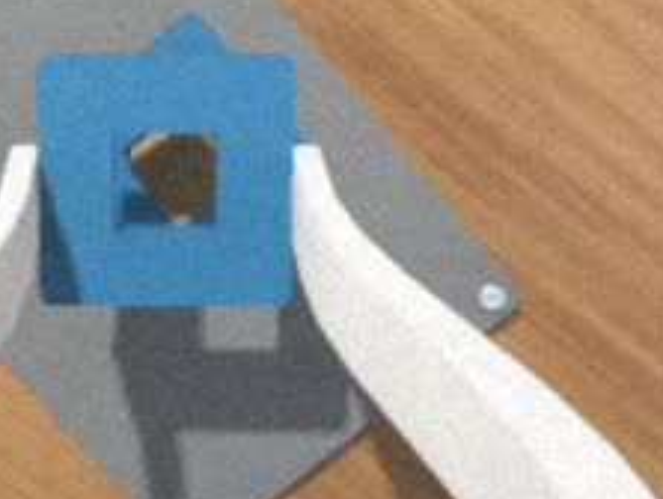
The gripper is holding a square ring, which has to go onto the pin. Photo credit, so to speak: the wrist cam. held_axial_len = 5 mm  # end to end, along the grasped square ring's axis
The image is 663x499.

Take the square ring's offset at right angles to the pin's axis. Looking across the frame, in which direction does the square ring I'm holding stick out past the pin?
To the left.

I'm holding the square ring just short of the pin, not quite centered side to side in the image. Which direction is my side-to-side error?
Leftward.

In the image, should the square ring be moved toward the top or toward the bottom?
Bottom

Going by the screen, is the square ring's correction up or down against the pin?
The correction is down on the screen.
